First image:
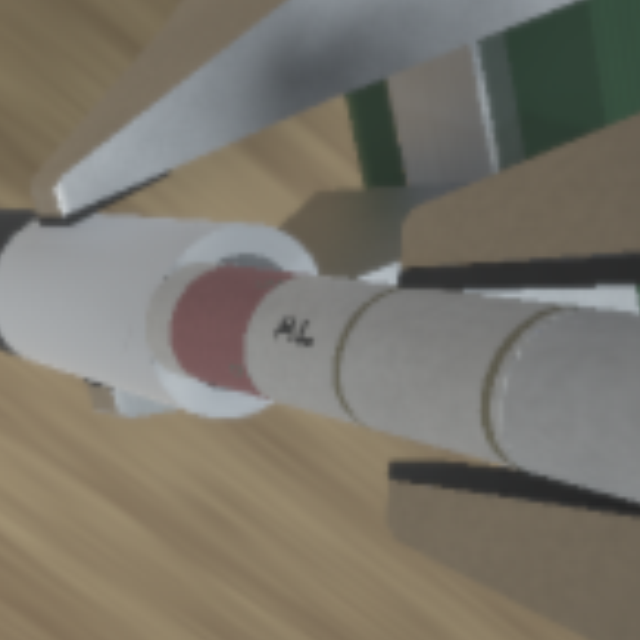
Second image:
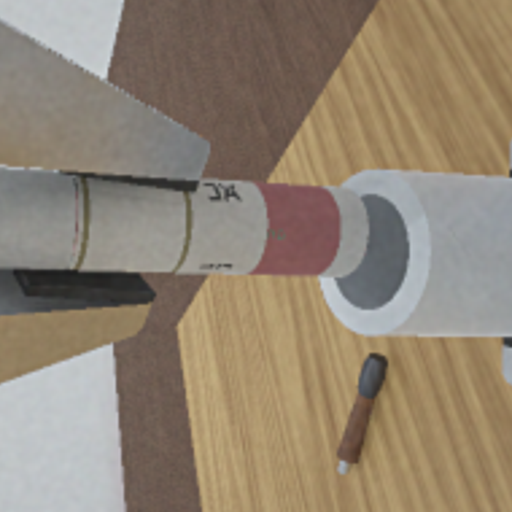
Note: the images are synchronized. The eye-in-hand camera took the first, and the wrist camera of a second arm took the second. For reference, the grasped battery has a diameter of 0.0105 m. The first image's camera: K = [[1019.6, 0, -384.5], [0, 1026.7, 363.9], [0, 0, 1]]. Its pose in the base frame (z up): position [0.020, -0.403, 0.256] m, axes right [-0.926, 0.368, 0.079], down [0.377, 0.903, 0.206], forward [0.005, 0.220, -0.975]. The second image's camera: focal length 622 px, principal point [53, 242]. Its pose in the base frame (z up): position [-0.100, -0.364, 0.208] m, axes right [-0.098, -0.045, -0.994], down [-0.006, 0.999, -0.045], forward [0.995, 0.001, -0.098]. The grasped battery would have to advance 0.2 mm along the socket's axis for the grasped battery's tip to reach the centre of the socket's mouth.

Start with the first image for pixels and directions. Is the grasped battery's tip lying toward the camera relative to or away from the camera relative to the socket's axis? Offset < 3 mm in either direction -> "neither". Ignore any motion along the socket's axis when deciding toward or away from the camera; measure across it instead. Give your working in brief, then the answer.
The first image: tip at [193, 319], socket at [237, 322]
The second image: tip at [341, 232], socket at [366, 252]
Let g be the gap along the axis, d the offset away from the first image's camera, and s the offset downward in the first image
s ≈ 0.4 mm
In the first image it looks -3.5 mm out along the axis: 0.66 g + 0.75 d = -3.5
In the second image it looks 2.7 mm out along the axis: 0.8 g - 0.51 d + 0.33 s = 2.7
Solving: g = 0.2 mm, d = -4.8 mm
Answer: Toward

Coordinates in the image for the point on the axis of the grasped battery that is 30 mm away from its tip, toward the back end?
[529, 384]

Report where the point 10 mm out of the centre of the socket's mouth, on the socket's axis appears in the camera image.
[327, 339]

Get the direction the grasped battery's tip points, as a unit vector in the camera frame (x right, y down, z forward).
[-0.16, -0.18, 0.97]

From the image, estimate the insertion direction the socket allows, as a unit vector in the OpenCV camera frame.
[-0.16, -0.18, 0.97]

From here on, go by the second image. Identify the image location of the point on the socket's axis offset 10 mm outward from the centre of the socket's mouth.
[282, 249]

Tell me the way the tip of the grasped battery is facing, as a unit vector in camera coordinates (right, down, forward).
[0.98, 0.04, 0.18]

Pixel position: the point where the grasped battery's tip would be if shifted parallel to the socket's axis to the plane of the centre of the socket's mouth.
[342, 232]

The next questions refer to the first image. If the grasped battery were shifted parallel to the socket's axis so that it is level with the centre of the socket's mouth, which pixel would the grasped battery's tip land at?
[192, 318]
